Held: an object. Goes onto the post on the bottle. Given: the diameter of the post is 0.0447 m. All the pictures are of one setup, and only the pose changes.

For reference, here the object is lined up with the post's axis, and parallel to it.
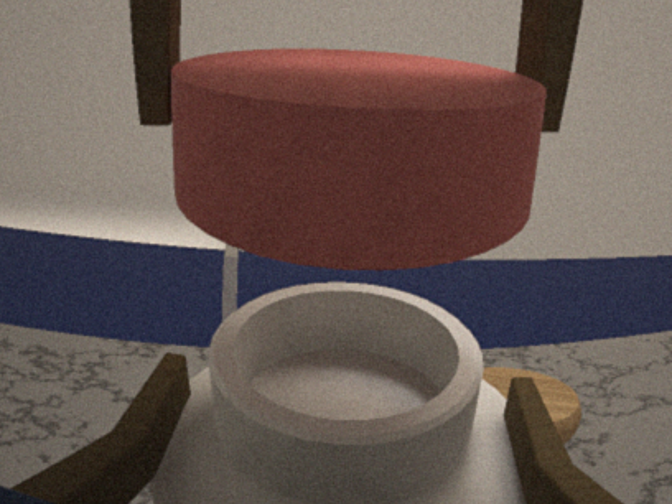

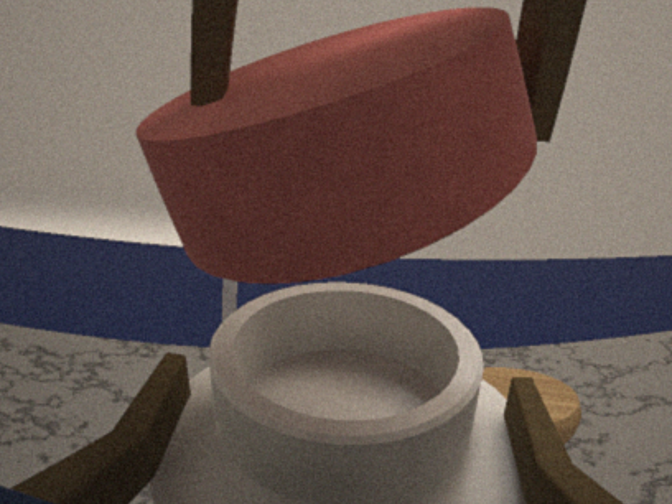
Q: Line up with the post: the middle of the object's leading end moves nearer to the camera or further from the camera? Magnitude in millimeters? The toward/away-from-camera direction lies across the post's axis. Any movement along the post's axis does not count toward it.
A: further, 2.3 mm
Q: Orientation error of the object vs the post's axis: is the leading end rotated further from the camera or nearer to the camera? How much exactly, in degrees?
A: further, 3 deg
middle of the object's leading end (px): (356, 179)

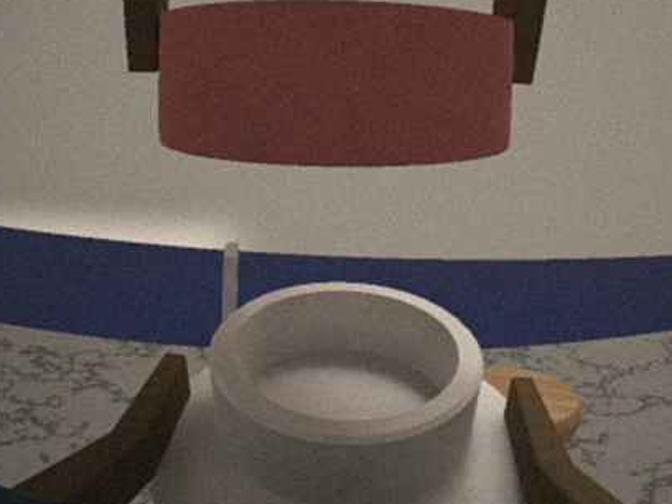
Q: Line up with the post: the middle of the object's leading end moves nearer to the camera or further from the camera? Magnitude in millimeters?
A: nearer, 3.3 mm
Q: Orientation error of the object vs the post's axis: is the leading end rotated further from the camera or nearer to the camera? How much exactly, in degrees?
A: nearer, 8 deg
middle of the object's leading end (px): (334, 139)

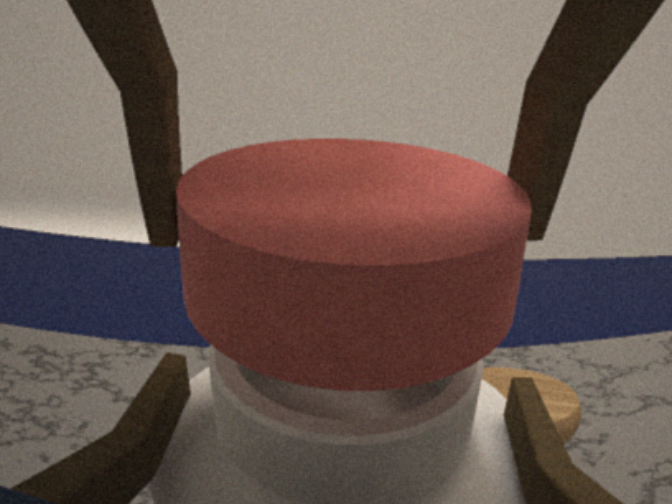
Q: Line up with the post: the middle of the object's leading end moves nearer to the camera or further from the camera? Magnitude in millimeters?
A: nearer, 0.3 mm
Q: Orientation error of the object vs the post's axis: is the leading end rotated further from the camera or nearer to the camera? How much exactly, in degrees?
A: 0 deg
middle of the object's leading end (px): (349, 288)

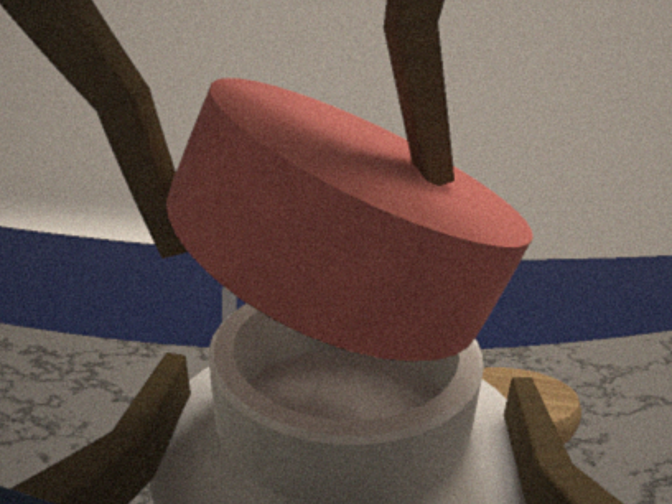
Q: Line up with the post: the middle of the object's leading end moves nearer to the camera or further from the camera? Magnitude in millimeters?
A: nearer, 0.5 mm
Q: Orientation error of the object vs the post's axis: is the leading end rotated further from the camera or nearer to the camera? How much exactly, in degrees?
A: nearer, 3 deg
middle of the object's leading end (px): (327, 254)

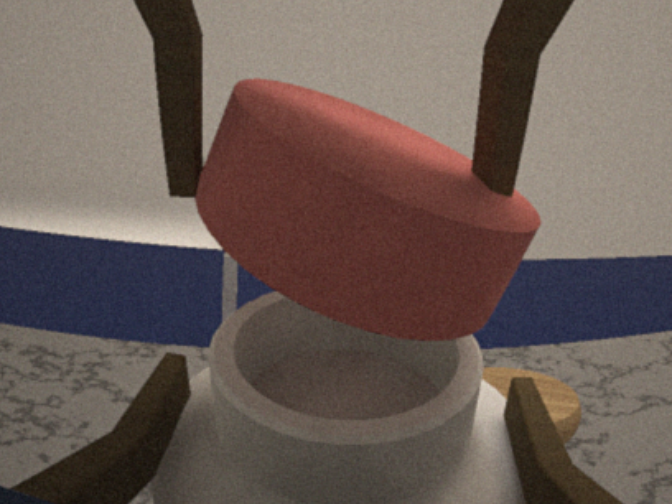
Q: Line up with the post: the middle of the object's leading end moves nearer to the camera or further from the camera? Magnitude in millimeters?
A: nearer, 5.8 mm
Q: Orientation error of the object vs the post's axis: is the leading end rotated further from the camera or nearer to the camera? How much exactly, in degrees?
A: nearer, 2 deg
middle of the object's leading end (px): (347, 243)

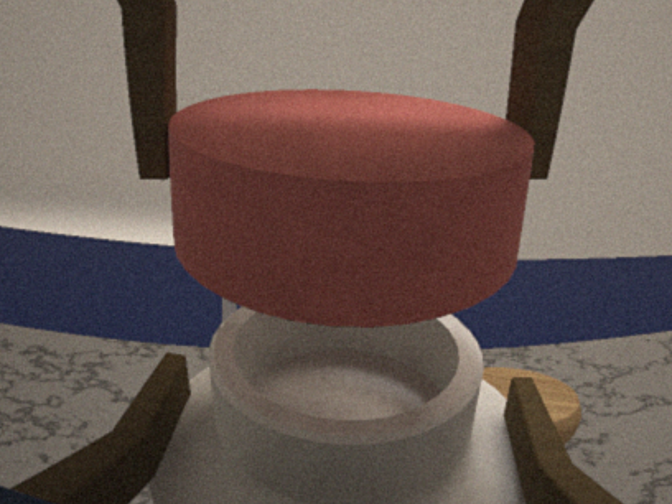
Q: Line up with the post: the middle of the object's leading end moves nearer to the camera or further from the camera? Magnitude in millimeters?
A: nearer, 0.4 mm
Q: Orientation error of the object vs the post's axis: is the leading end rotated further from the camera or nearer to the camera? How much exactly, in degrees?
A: 0 deg
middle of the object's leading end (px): (346, 234)

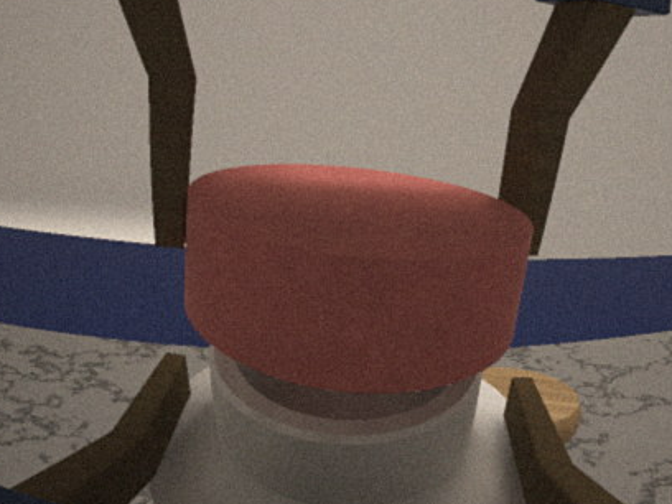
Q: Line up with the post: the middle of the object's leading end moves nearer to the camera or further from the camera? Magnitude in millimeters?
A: further, 0.6 mm
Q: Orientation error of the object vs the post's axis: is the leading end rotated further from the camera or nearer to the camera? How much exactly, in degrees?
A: nearer, 7 deg
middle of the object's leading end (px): (349, 306)
